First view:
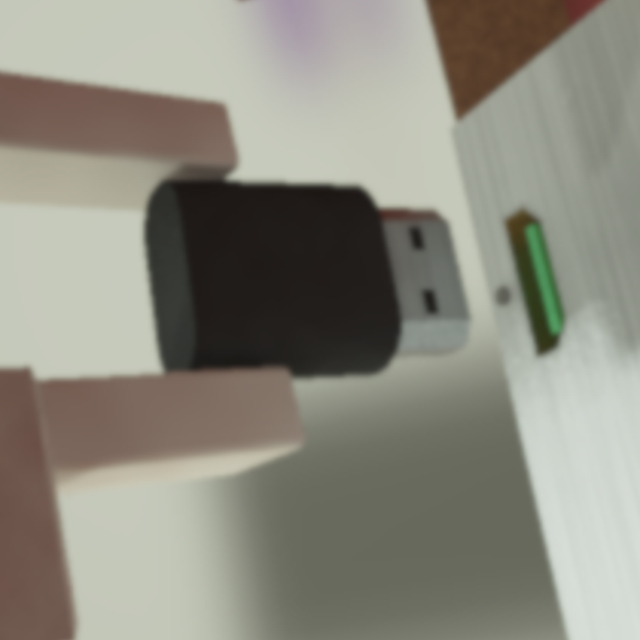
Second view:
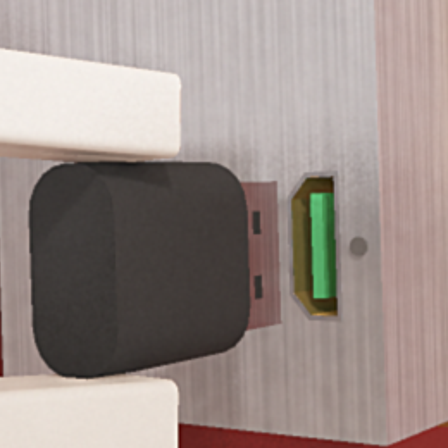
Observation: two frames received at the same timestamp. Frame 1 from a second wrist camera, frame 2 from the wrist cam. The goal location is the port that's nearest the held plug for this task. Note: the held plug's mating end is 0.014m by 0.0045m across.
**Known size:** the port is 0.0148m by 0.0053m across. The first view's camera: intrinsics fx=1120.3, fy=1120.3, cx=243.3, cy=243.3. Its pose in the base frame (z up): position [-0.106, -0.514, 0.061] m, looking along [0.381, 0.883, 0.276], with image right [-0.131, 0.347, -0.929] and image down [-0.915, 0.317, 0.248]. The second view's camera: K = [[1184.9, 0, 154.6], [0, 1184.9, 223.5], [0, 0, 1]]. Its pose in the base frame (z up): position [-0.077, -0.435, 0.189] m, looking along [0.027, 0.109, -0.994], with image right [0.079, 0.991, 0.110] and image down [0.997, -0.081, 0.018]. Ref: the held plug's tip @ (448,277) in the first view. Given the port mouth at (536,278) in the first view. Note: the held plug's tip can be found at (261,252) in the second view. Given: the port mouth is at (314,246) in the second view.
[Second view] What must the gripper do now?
It's lined up and straight, so guide it straight in.
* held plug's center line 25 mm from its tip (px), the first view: (206,279)
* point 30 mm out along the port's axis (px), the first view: (265,279)
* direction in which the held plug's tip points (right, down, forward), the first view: [0.91, 0.01, 0.42]
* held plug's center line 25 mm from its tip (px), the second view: (100,268)
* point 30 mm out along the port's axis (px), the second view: (140,264)
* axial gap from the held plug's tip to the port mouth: 10.5 mm
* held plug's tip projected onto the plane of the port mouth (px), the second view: (314,246)
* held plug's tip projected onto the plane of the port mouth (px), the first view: (536,277)
